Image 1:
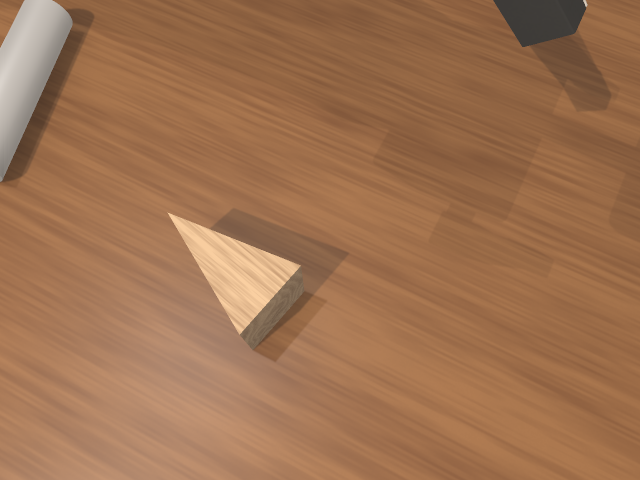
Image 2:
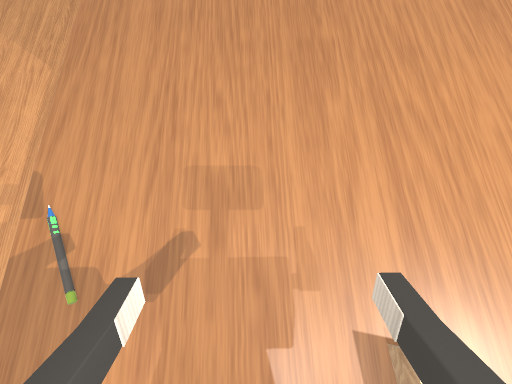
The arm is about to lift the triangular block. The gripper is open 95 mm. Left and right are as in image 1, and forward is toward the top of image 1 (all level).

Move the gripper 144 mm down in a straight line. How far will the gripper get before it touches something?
About 138 mm
